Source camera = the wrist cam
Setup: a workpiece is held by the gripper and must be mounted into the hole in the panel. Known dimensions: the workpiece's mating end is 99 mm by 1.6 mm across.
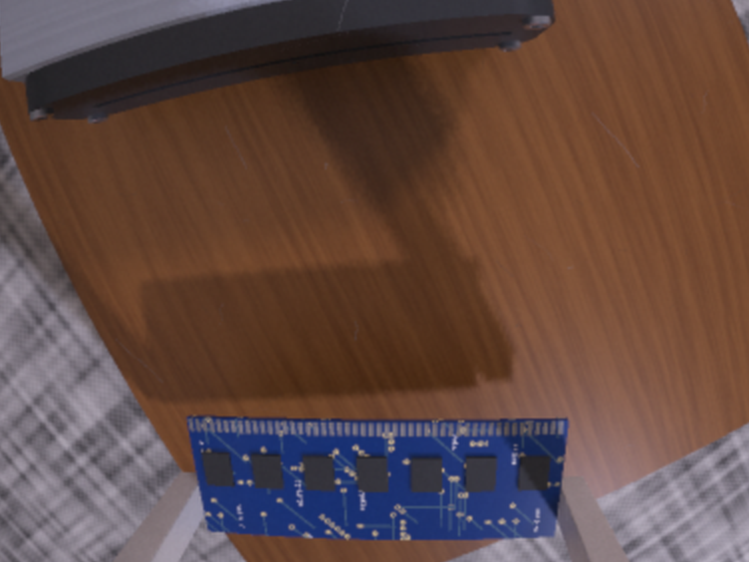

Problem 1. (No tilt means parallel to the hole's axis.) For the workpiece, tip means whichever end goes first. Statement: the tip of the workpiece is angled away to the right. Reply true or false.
true
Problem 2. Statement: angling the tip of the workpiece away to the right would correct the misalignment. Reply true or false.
false
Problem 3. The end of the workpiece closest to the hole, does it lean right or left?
It leans right.
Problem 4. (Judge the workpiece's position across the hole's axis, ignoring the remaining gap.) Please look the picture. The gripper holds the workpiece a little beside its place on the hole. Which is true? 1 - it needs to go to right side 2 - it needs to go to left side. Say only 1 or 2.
2
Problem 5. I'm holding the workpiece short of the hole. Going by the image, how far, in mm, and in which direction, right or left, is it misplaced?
5.8 mm, right
